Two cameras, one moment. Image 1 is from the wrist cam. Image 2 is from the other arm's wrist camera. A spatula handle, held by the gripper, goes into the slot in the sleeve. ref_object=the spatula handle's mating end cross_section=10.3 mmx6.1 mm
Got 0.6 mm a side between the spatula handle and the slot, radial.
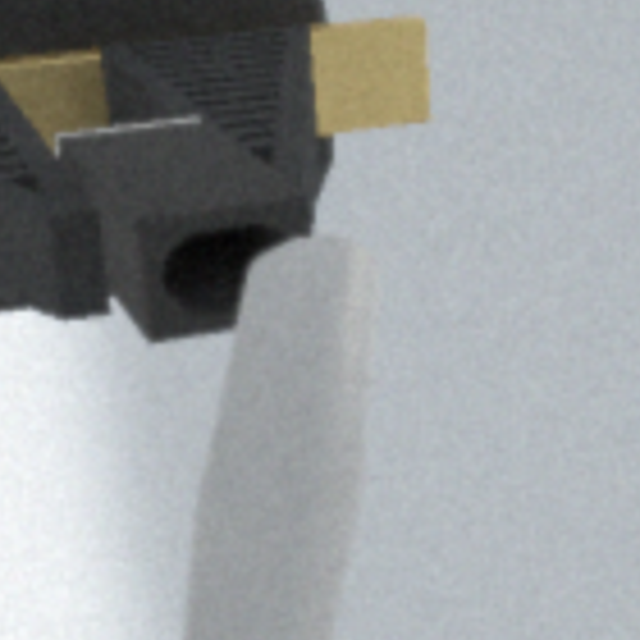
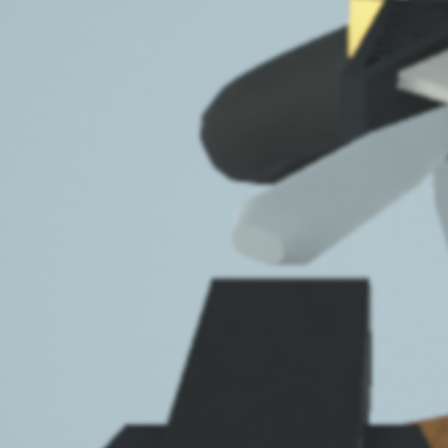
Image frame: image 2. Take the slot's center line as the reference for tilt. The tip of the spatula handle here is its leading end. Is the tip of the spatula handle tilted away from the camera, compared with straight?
No
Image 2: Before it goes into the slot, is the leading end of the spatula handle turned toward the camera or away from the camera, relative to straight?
toward
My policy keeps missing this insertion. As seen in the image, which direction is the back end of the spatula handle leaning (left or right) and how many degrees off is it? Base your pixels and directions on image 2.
Right, 24 degrees
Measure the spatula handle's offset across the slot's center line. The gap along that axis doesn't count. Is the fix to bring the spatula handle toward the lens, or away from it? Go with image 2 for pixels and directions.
Away from the lens, 1.7 mm.
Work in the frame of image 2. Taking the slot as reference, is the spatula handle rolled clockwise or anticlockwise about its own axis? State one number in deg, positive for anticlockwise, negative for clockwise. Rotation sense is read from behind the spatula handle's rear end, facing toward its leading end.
+11
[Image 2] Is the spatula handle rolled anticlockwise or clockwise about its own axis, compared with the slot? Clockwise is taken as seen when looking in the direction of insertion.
anticlockwise
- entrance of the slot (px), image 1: [230, 270]
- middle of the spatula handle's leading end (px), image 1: [317, 257]
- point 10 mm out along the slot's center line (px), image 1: [264, 303]
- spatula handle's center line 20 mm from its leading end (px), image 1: [297, 386]
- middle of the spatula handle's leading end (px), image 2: [257, 244]
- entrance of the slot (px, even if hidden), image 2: [295, 321]
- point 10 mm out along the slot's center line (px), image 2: [304, 266]
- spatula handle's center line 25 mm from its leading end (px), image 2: [359, 180]
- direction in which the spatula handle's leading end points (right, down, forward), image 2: [-0.38, 0.37, -0.85]
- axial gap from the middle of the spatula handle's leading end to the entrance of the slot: 9.7 mm
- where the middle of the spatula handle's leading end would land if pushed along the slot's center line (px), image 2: [244, 296]
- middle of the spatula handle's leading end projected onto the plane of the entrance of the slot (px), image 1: [281, 229]
